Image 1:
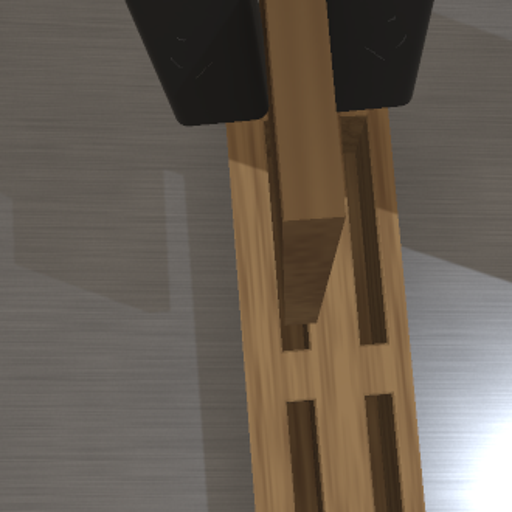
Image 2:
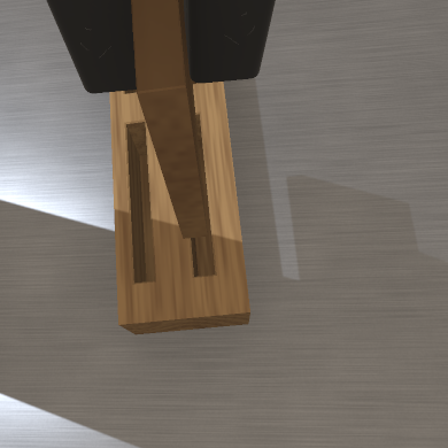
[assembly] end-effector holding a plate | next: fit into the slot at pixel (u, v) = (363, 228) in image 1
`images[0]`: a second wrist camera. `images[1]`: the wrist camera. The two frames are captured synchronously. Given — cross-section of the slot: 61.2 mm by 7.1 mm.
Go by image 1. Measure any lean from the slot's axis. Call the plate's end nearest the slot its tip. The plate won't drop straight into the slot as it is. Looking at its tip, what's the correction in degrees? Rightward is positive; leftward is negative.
-1.5°
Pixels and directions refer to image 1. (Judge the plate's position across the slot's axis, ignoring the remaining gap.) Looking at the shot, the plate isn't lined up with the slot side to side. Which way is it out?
Left
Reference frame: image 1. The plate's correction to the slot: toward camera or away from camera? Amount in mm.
Away from camera, 6 mm.
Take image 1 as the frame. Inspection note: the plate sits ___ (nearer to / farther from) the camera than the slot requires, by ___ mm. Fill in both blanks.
Nearer to, 6 mm
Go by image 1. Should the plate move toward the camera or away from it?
away
